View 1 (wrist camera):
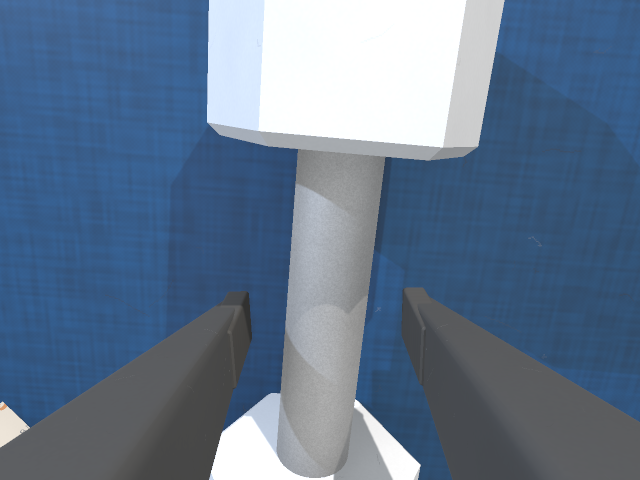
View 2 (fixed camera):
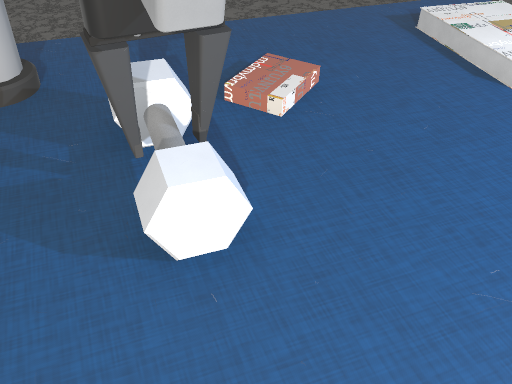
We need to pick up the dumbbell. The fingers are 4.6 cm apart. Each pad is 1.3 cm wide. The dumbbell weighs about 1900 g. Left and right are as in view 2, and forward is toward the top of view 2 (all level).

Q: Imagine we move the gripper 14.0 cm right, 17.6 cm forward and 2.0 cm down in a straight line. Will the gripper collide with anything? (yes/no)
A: yes
